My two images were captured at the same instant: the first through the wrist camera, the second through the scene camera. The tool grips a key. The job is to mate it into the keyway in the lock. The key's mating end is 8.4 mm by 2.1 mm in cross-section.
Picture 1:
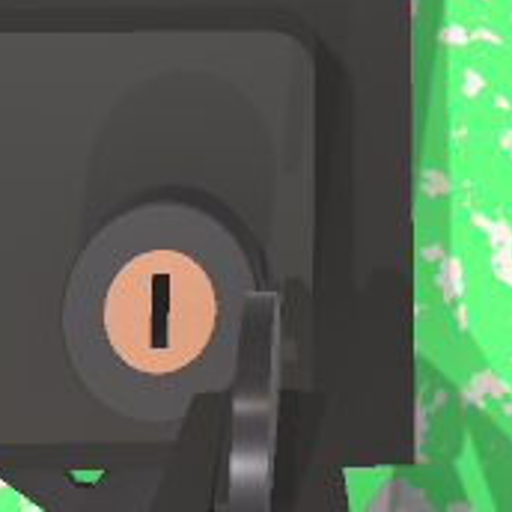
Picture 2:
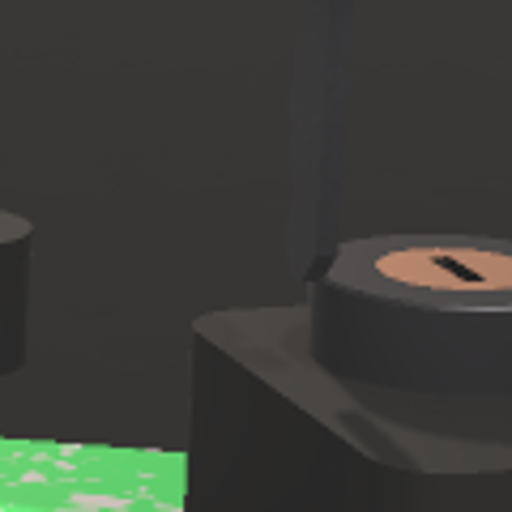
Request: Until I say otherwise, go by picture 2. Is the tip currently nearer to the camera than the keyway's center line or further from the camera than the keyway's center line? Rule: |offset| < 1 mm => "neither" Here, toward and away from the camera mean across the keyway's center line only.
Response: nearer
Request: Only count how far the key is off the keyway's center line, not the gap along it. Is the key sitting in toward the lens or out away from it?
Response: in
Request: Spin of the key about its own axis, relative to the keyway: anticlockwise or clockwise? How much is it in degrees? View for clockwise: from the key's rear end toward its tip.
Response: 0°
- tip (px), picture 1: [272, 308]
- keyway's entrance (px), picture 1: [160, 310]
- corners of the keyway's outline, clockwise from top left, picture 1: [152, 274], [170, 274], [167, 347], [149, 348]
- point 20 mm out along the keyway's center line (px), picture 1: [134, 381]
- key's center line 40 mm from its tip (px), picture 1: [255, 474]
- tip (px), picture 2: [306, 277]
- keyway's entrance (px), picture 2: [456, 269]
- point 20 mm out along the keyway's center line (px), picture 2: [470, 47]
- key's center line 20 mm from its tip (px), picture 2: [318, 52]
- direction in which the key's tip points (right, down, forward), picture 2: [-0.04, 0.95, 0.31]
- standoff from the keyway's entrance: 0.2 mm
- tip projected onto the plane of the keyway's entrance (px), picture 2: [306, 278]
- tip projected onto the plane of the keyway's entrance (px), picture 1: [272, 307]
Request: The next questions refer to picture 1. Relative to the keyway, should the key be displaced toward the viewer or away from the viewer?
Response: Away from the viewer
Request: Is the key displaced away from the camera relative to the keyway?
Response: No
